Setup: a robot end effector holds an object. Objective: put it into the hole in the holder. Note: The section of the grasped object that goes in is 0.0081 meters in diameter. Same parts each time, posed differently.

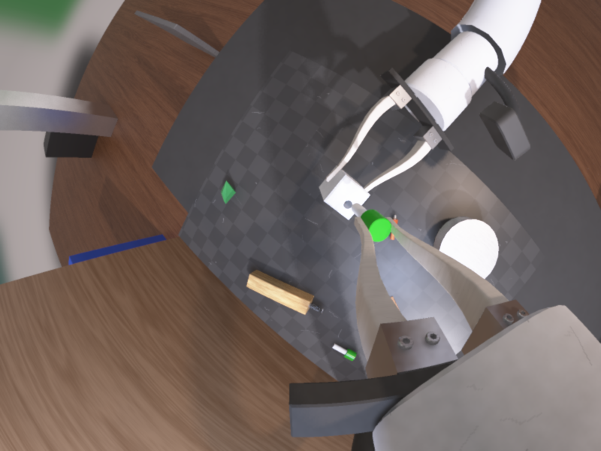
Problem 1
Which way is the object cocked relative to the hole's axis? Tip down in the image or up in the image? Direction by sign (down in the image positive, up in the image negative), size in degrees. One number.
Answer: -1.1
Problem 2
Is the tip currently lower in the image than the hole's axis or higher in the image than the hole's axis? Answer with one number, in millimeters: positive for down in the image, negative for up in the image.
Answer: -7.3
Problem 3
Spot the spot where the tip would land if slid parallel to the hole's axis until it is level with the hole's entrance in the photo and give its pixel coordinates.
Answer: (348,196)

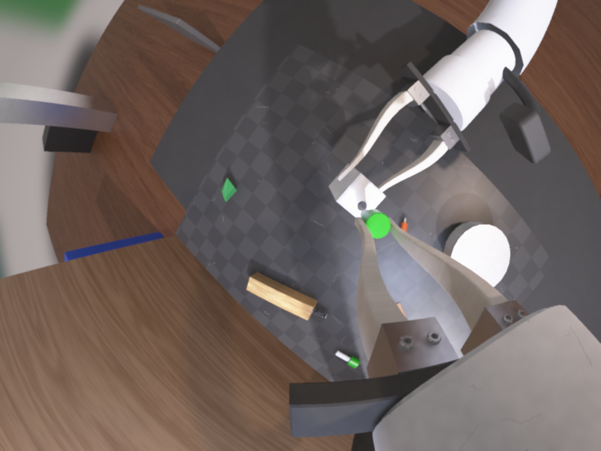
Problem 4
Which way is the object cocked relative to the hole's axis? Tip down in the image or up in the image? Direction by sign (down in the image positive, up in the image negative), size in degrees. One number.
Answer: +10.9
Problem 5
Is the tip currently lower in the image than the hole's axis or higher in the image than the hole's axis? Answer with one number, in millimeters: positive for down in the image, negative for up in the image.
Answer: +3.0
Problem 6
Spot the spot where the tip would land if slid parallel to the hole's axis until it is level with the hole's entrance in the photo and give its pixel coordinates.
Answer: (361,209)

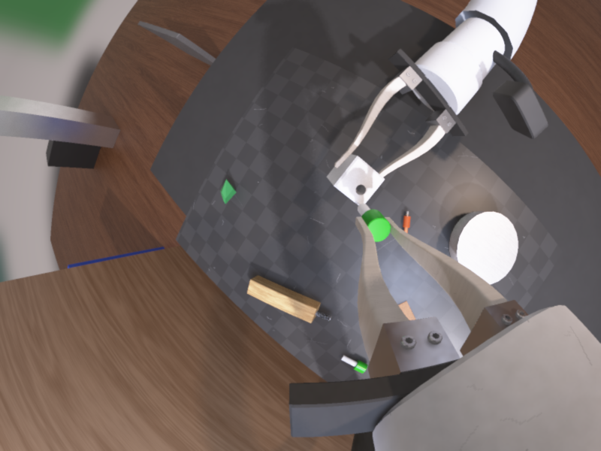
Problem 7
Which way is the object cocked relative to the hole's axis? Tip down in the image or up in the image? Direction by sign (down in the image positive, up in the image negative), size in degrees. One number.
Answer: -3.7
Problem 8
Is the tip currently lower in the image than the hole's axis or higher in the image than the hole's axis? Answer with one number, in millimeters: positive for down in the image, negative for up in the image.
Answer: +12.5
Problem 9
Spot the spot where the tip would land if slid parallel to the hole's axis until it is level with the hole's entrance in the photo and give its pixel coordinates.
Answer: (359,205)

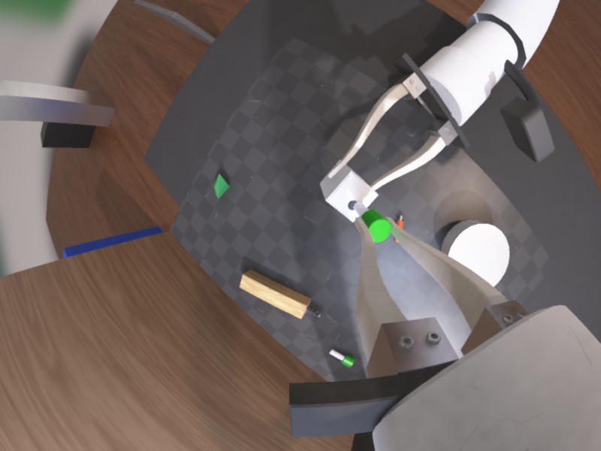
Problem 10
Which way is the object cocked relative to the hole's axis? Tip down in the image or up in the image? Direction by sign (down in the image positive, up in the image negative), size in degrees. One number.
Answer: -1.0
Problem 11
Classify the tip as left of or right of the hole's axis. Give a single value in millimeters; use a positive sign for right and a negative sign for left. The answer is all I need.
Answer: +3.7
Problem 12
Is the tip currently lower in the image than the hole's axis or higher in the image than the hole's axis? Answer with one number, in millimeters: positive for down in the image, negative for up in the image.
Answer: 0.0
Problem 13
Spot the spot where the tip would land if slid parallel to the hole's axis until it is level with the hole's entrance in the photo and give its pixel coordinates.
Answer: (357,205)

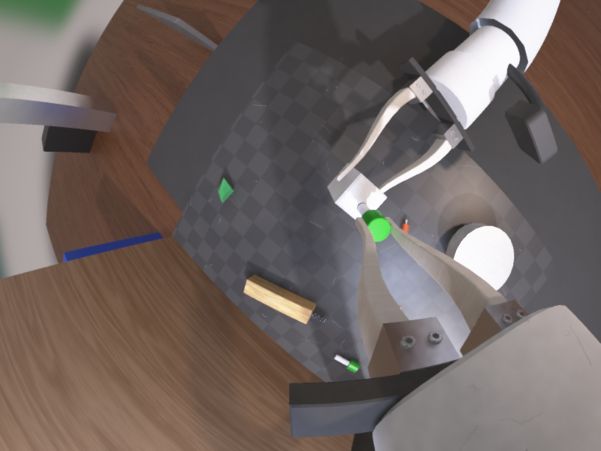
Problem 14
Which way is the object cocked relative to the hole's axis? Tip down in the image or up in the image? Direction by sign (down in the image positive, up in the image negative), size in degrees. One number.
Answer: 0.0
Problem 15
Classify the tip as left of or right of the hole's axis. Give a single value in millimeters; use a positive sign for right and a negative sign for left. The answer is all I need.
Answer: 0.0
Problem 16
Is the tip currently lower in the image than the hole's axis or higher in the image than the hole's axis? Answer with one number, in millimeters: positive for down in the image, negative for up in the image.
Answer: 0.0
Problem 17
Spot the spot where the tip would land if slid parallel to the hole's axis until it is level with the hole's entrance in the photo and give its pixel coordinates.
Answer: (362,207)

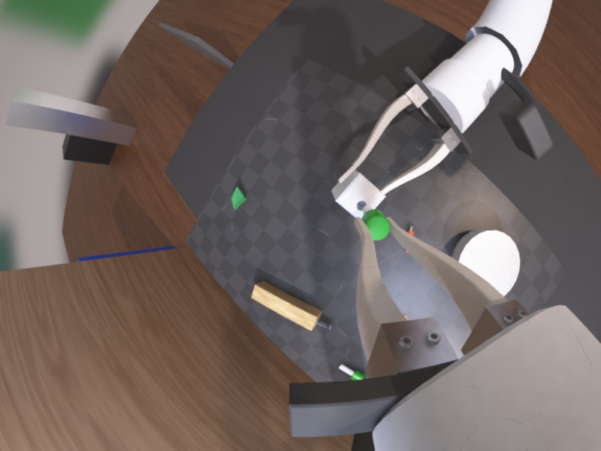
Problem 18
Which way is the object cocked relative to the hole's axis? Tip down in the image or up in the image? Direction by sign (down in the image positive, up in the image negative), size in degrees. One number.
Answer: -1.6
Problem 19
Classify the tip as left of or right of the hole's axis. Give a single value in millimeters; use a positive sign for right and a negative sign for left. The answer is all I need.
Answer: +2.7
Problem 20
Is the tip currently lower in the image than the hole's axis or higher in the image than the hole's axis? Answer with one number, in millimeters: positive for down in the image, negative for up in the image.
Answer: +0.9
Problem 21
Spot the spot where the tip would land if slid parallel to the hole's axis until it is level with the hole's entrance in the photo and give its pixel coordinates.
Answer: (364,207)

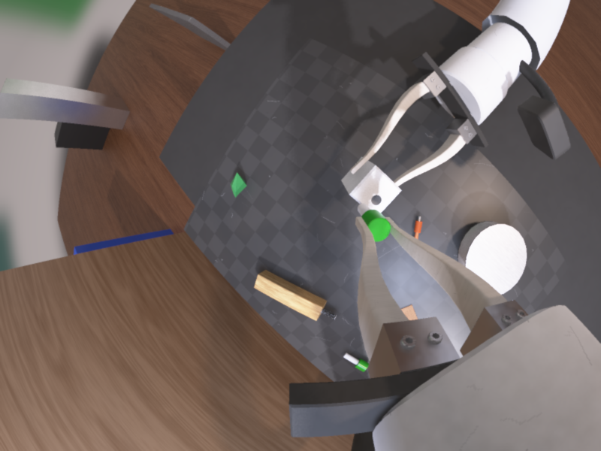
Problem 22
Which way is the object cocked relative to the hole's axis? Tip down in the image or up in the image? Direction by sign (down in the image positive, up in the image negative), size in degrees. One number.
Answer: -0.1
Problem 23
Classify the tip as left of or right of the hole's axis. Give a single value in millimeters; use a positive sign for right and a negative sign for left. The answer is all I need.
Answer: -10.4
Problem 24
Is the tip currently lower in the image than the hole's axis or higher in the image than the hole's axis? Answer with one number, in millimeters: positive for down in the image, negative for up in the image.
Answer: +6.7
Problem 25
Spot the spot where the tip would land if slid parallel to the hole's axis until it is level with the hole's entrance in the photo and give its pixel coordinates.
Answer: (362,208)

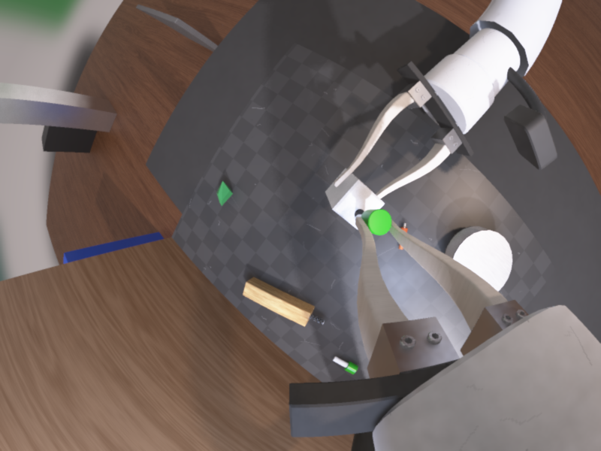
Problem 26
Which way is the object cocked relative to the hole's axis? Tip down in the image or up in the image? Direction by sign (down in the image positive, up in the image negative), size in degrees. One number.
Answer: +20.3
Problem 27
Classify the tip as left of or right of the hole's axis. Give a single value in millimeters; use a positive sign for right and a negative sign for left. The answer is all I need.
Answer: 0.0
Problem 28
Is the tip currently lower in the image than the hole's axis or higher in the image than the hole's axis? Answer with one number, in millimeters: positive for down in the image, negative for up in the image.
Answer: +3.8
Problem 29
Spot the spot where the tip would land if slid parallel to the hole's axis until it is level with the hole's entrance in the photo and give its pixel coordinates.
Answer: (359,218)
